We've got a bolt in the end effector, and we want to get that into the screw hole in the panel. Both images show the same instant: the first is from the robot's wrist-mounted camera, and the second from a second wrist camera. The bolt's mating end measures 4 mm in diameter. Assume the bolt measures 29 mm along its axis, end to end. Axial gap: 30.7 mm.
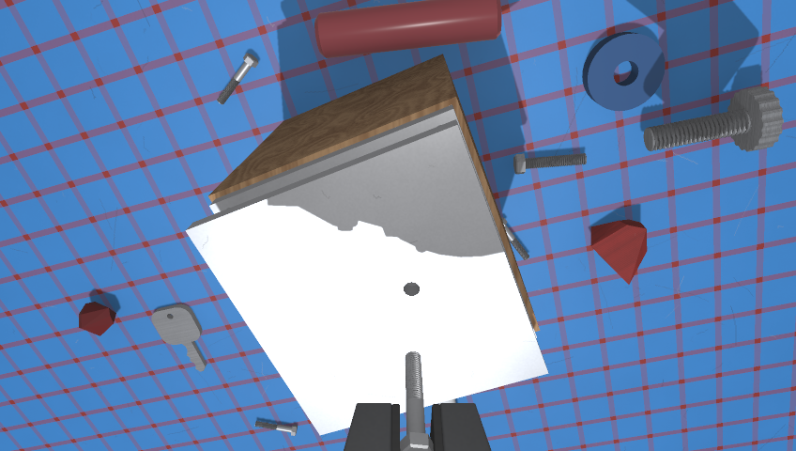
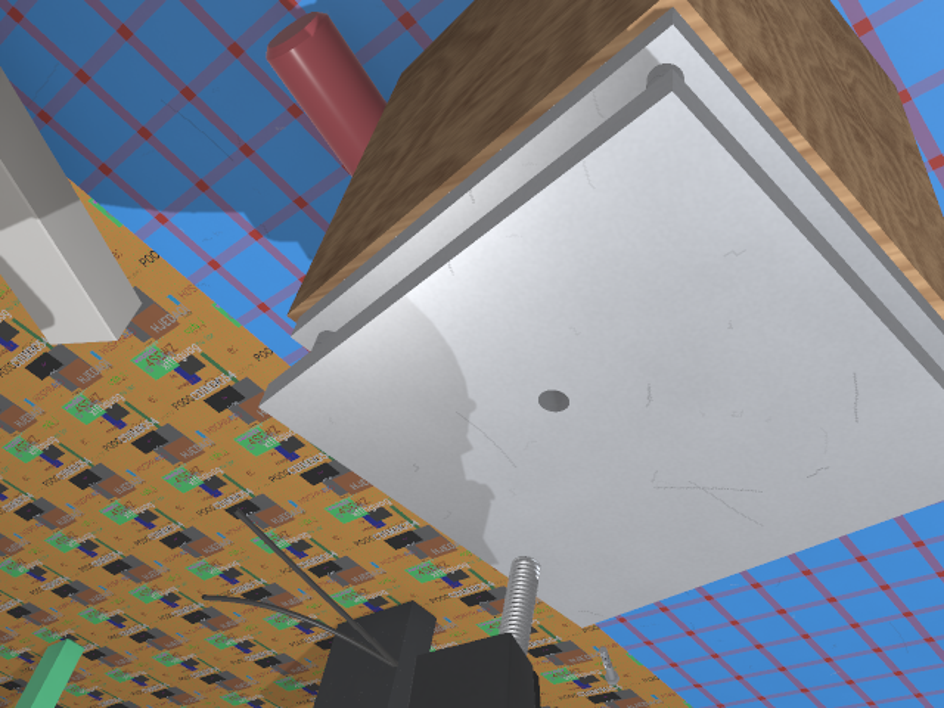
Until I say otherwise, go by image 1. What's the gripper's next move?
Swing the bolt's back end 2 degrees left, pivoting on its tip. Shift the bolt 0.9 mm left. Then guide it straight in.
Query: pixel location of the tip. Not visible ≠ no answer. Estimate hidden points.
(413, 357)
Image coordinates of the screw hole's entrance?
(411, 289)
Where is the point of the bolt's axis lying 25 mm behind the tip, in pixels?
(416, 441)
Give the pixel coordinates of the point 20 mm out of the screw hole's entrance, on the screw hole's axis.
(410, 330)
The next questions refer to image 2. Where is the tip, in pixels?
(526, 564)
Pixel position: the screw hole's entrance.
(553, 401)
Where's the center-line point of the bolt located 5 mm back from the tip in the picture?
(520, 596)
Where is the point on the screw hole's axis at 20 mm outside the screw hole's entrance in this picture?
(539, 503)
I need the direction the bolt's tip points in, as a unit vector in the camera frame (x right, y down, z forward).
[0.18, -0.66, 0.73]
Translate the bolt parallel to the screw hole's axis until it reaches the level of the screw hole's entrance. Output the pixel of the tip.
(549, 397)
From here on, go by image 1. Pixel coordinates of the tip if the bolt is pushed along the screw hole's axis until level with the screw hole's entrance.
(414, 288)
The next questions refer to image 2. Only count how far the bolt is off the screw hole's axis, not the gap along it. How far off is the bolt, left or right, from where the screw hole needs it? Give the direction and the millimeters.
0.7 mm left
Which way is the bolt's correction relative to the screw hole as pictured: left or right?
Right
